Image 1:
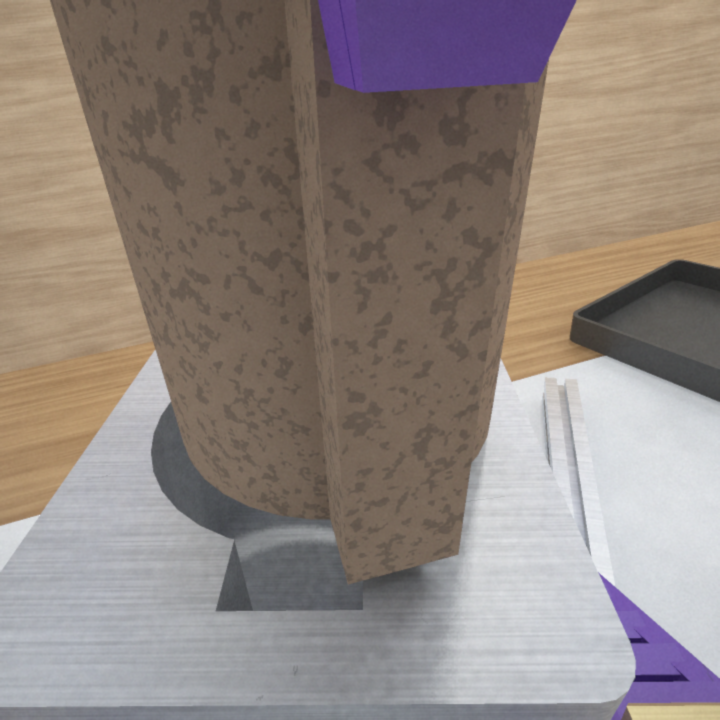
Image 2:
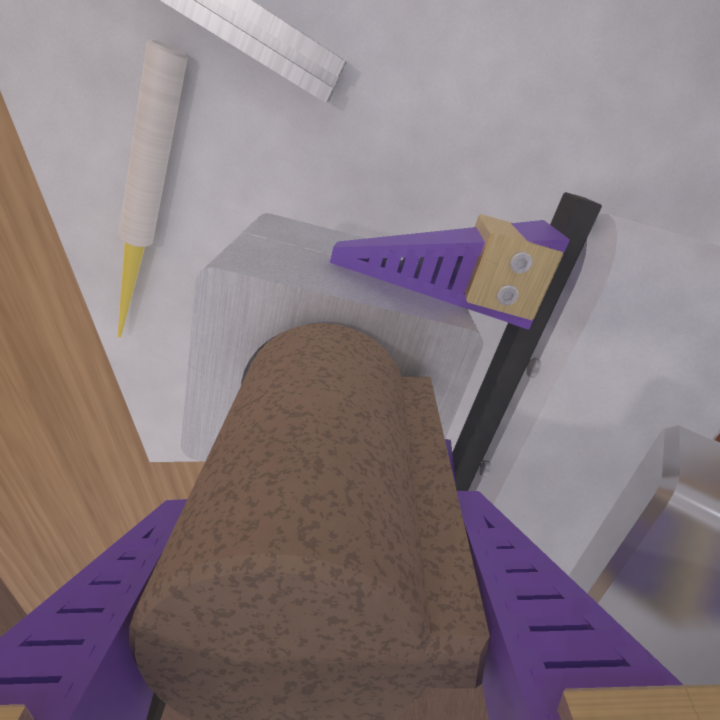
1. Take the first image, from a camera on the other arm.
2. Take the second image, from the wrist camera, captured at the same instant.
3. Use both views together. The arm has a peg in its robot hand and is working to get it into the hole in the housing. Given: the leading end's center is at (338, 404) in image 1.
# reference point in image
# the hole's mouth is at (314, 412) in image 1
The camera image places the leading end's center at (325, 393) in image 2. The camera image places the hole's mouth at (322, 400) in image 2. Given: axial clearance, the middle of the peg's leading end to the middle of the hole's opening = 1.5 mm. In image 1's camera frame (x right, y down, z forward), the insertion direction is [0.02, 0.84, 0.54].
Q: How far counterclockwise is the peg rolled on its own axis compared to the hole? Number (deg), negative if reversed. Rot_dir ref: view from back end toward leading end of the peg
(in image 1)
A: 16
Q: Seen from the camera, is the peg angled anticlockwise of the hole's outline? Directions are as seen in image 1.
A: Yes
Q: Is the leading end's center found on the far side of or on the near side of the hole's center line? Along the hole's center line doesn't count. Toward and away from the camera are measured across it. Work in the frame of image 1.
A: near side
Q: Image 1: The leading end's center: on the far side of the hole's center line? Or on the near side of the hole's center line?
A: near side
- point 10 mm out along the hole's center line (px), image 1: (308, 345)
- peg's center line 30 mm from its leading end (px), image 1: (321, 145)
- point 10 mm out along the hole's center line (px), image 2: (318, 424)
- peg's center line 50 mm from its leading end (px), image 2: (296, 575)
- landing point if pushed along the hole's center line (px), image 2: (326, 390)
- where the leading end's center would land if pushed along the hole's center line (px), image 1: (338, 413)
